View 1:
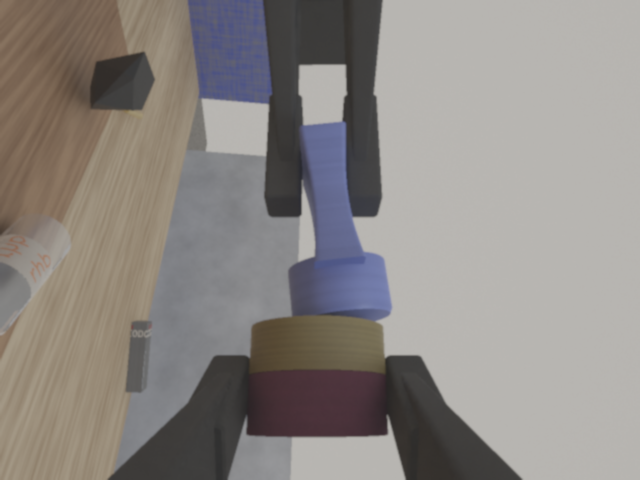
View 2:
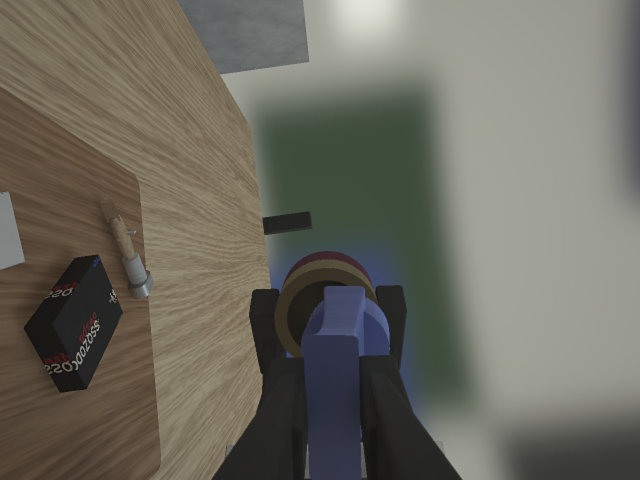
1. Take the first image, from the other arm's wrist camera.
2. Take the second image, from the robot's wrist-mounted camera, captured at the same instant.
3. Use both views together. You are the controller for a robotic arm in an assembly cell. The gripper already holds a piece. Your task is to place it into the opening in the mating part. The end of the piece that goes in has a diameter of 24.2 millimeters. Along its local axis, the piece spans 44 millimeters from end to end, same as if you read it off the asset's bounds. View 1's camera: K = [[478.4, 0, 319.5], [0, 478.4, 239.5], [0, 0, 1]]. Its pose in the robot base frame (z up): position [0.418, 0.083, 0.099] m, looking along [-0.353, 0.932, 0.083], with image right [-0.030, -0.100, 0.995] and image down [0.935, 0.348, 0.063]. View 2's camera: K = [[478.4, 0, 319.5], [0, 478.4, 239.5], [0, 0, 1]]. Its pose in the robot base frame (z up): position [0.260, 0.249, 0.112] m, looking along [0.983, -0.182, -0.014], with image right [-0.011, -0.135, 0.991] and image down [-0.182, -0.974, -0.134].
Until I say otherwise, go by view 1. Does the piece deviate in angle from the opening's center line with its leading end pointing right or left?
right
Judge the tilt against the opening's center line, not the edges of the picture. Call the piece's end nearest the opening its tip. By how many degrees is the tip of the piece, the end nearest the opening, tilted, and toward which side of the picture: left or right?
6° to the right
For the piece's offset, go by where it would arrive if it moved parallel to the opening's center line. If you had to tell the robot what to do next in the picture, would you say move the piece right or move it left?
I'd say move it left.
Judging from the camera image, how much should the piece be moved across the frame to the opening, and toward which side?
6 mm toward the left
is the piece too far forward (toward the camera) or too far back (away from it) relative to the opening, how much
too far forward, 3 mm
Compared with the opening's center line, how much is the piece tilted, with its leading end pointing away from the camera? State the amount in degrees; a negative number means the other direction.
+1
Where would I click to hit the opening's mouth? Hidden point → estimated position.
[317, 328]
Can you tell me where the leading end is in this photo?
[342, 319]
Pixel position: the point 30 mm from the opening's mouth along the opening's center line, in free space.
[317, 215]
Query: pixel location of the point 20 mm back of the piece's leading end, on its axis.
[332, 241]
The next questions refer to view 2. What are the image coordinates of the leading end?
[348, 330]
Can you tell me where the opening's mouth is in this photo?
[327, 319]
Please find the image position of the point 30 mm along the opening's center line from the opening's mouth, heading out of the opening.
[327, 363]
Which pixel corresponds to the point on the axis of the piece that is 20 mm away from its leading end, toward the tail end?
[342, 360]
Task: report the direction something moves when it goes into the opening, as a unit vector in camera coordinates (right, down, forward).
[0.02, -0.19, 0.98]
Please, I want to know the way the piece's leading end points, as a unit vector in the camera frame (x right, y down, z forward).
[0.13, -0.20, 0.97]
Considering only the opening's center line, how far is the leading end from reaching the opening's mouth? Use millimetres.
2 mm
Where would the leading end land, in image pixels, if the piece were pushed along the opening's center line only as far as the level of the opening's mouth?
[348, 328]
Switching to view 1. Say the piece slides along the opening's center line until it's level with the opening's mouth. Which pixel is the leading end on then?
[343, 326]
